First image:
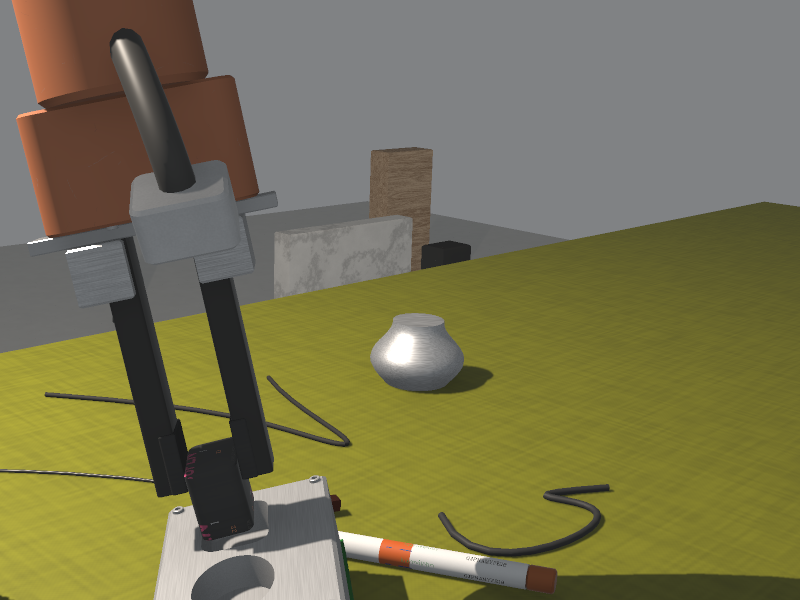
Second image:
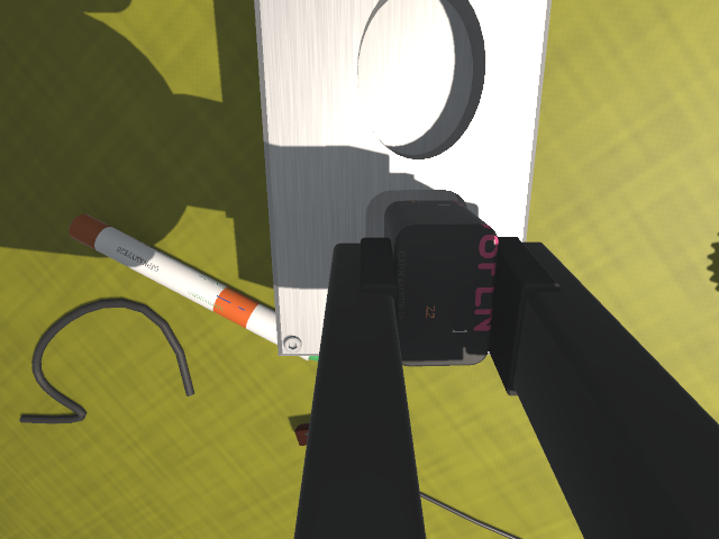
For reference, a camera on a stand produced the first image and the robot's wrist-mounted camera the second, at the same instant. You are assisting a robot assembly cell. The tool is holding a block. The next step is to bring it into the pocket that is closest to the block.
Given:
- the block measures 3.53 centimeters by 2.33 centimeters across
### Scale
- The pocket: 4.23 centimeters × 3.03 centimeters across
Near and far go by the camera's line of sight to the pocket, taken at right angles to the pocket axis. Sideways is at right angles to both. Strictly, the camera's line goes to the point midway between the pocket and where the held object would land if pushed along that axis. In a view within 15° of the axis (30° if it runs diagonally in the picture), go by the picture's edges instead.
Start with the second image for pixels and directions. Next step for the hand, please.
It's lined up and straight, so push it straight in.
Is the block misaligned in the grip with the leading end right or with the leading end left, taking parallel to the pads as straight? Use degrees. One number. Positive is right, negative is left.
-2
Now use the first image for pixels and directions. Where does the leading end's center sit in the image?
(229,518)
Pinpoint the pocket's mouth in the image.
(235,525)
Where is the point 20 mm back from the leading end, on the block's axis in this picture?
(218,479)
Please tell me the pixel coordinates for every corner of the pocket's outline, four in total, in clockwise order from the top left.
(204,512), (267,497), (268,539), (200,555)
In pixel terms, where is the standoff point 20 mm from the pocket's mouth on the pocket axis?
(225,485)
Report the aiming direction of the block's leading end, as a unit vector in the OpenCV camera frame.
[0.21, 0.94, 0.28]
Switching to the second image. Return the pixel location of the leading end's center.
(423,259)
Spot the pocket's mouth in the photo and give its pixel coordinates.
(415,259)
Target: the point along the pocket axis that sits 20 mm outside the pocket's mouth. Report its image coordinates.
(423,281)
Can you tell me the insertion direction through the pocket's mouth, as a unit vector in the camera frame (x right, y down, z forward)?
[0.00, -0.32, 0.95]
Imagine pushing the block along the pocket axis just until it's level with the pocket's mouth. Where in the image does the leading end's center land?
(421,255)
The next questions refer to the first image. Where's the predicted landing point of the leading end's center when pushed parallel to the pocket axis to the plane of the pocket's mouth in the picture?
(231,527)
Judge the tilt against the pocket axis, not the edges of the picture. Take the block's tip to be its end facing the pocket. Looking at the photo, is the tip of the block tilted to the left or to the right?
To the right.
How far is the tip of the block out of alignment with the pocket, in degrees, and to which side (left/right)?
2 degrees, right
